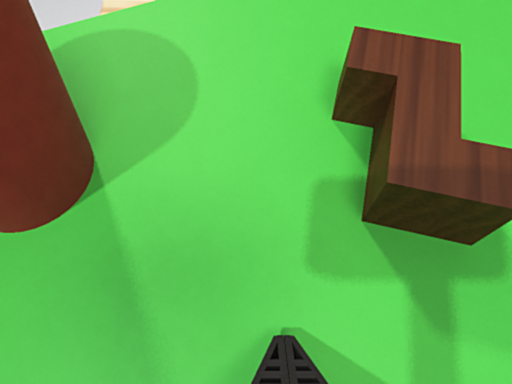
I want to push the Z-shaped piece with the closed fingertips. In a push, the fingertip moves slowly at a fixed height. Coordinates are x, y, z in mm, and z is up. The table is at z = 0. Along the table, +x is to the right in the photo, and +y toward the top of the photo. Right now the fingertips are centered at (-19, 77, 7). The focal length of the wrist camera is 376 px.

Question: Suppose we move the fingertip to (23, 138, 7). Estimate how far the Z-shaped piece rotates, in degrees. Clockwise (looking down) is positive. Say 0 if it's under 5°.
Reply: 0

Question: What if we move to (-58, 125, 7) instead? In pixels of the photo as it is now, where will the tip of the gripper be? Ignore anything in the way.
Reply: (180, 211)

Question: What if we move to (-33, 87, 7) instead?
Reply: (242, 310)
